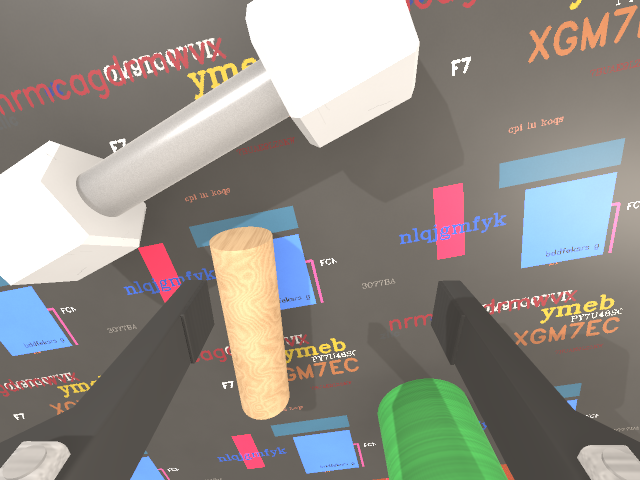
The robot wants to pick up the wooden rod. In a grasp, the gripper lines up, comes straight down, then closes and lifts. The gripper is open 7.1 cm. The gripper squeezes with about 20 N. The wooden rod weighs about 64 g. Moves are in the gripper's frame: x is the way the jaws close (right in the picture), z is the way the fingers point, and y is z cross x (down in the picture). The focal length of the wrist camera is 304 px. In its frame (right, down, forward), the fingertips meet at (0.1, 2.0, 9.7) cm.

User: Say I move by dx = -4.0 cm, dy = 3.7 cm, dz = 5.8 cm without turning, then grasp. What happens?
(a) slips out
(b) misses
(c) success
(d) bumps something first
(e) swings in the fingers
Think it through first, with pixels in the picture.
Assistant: Open fingertips: (182, 296) and (313, 296)
Their height above the table: 2.9 cm
Way in: clear.
The fingers overlap it by 0.4 cm from their tips.
They meet a corner or a slope.
That's too steep for friction to hold.
Answer: a

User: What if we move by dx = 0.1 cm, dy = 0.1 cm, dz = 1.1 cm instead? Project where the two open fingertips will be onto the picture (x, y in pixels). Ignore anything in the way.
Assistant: (224, 286) and (426, 287)

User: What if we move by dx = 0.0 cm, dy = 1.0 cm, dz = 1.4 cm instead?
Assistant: (228, 303) and (418, 303)

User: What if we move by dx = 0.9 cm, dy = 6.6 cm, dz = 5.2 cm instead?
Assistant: (275, 346) and (401, 346)

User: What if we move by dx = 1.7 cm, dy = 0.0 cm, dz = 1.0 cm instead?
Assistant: (268, 285) and (472, 286)
